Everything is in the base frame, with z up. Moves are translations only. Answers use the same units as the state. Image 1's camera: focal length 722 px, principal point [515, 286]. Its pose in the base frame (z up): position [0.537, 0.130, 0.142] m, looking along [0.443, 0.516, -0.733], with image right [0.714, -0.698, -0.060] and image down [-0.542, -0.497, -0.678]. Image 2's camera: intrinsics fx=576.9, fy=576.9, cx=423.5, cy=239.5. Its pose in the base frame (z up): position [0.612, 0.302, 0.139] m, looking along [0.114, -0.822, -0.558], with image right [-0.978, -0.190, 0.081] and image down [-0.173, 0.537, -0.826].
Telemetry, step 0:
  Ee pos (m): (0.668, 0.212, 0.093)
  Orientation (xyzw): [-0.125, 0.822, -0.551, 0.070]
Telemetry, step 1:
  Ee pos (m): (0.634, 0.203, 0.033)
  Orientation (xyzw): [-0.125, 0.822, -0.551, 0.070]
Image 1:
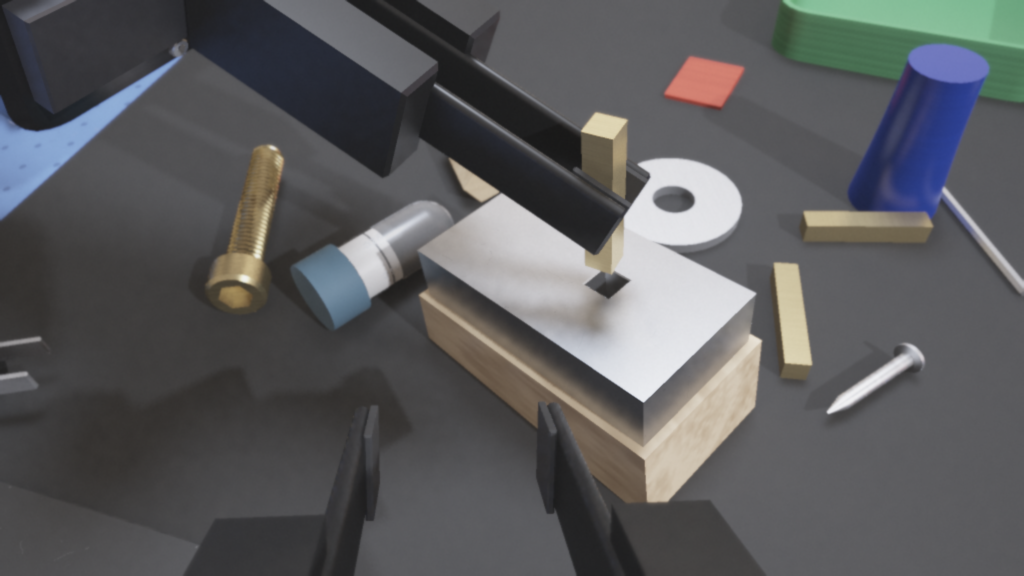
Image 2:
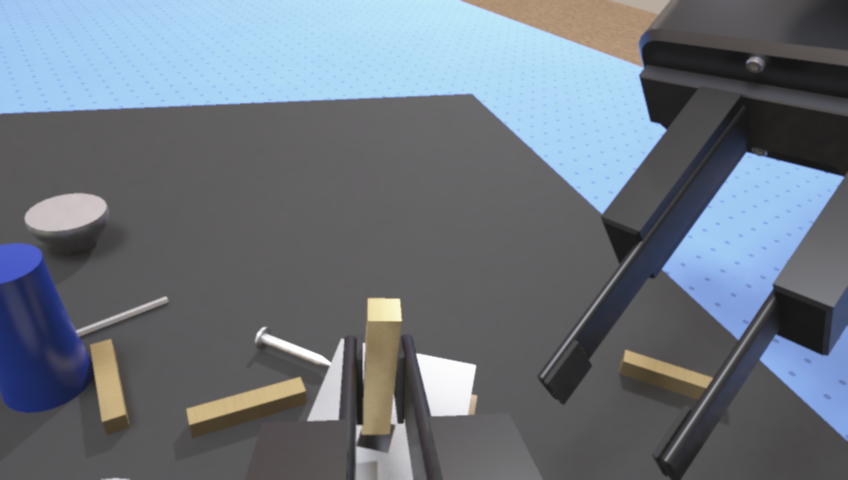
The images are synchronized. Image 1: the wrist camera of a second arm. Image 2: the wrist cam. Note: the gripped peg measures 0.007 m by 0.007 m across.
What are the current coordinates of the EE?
(0.634, 0.203, 0.033)
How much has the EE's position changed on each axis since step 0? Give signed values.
(-0.034, -0.009, -0.060)
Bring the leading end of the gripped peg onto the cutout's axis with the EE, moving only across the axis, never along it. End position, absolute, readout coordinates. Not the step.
(0.634, 0.202, 0.033)
